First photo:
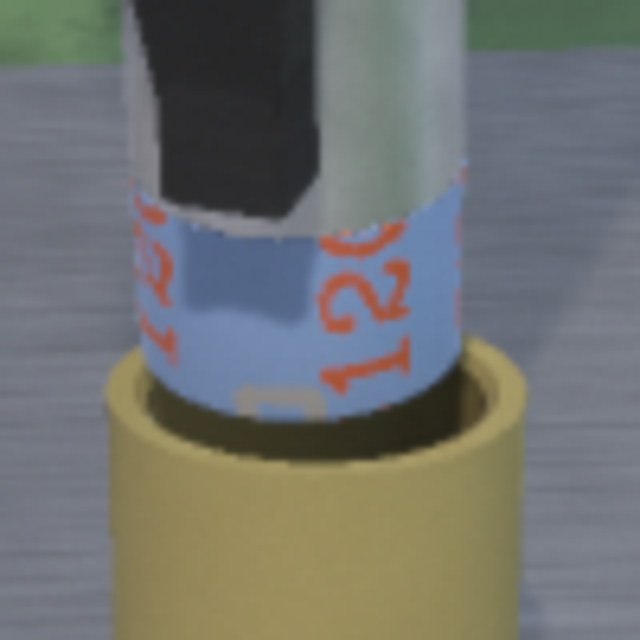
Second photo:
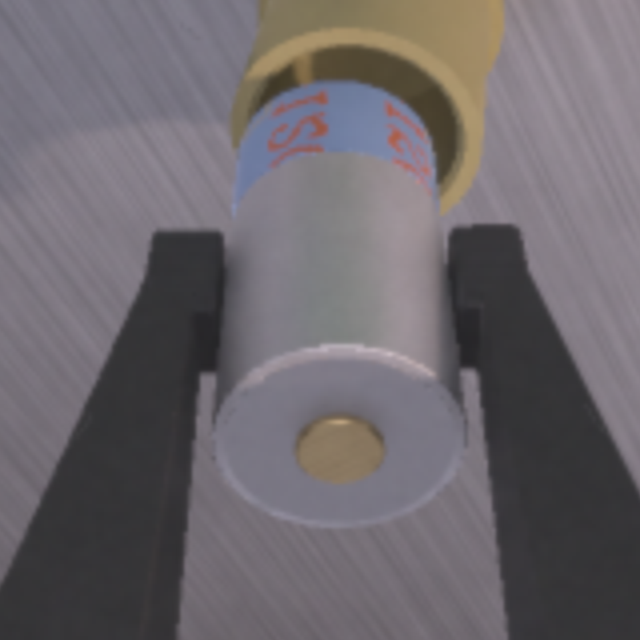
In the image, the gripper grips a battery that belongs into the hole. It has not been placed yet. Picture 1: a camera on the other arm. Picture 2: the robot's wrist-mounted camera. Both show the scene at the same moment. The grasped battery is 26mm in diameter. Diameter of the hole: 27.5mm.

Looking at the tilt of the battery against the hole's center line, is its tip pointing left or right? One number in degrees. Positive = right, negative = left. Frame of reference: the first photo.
2

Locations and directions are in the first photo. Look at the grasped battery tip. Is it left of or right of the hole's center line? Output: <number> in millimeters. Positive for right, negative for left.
-1

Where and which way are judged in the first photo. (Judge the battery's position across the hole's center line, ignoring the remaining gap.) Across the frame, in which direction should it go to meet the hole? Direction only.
right

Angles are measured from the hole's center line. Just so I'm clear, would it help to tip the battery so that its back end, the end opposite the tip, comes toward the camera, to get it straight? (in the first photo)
No

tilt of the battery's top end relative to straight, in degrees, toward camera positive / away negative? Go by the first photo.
+8°

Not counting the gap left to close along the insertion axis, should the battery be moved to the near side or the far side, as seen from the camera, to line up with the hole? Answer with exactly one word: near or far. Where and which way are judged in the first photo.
near

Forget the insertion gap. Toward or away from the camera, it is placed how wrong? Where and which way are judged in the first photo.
Too far away from the camera
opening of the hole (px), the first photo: [316, 387]
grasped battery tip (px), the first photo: [301, 340]
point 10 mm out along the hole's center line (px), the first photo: [317, 270]
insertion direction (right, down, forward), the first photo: [-0.01, 0.86, 0.51]
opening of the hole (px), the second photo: [355, 139]
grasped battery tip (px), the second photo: [335, 163]
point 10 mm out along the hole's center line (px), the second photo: [345, 183]
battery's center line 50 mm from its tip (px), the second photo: [339, 444]
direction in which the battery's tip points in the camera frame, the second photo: [-0.02, -0.55, 0.83]
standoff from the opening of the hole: 3 mm
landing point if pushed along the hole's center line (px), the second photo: [338, 151]
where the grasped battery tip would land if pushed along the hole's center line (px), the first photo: [301, 373]

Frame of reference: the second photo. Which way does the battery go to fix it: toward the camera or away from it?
Toward the camera, 2 mm.
